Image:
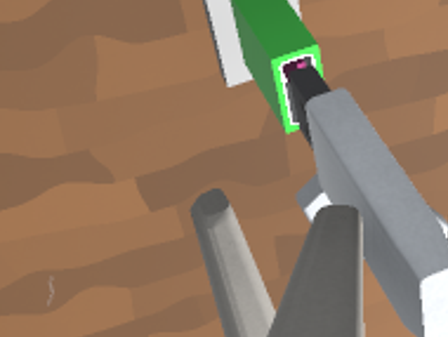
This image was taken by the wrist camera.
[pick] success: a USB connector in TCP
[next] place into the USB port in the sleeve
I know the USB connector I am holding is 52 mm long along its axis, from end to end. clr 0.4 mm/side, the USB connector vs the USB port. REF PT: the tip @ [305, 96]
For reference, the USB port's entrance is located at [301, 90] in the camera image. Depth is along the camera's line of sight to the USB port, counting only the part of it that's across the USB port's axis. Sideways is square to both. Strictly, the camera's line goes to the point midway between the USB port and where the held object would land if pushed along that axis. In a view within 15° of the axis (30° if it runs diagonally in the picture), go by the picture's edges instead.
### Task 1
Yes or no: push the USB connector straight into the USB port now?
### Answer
Yes. It's lined up and straight, so slide it straight in.
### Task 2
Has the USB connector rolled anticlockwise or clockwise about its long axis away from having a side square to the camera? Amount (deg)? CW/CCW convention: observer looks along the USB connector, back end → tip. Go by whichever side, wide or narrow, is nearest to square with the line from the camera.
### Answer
18° clockwise
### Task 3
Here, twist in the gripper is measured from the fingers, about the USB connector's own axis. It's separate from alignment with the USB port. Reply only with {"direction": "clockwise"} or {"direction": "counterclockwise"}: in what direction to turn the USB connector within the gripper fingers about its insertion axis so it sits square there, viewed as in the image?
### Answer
{"direction": "clockwise"}
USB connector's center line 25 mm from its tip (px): [364, 187]
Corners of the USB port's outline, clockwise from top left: [281, 64], [310, 54], [321, 114], [293, 124]
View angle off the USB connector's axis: 40°
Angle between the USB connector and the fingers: 28°
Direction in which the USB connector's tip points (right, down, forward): [-0.39, -0.65, 0.66]
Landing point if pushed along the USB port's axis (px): [301, 90]
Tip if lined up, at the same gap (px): [305, 96]
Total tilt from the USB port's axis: 0°
